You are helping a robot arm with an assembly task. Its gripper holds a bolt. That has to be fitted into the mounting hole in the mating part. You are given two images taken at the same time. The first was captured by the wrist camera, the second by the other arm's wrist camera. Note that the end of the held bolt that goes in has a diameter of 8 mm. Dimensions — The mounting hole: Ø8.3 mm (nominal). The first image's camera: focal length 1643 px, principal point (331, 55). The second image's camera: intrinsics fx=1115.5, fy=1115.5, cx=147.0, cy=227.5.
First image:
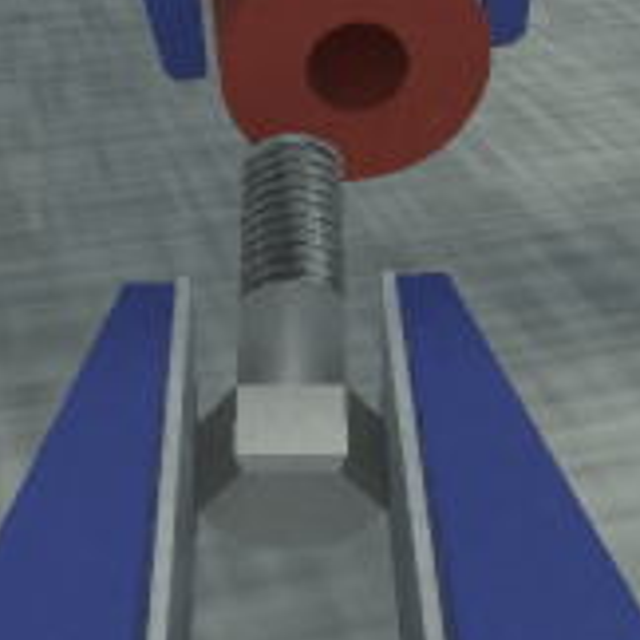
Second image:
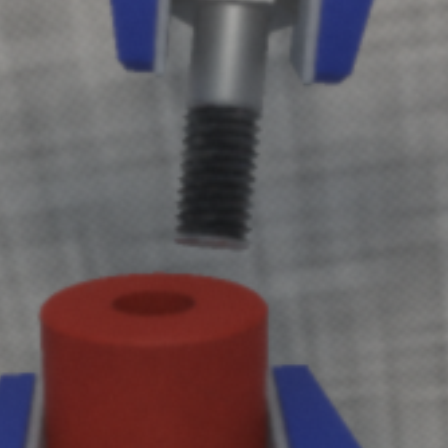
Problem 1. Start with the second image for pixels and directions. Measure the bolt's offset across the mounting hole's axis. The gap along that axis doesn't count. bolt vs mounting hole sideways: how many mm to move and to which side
5.7 mm, left
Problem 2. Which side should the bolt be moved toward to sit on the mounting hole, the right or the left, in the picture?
left
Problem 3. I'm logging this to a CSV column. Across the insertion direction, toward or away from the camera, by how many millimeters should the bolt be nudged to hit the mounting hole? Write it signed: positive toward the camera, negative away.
5.8
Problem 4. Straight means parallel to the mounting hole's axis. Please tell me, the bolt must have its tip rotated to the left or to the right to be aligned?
To the right.
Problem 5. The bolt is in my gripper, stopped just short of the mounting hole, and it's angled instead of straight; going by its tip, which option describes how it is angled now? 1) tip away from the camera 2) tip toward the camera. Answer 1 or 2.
2
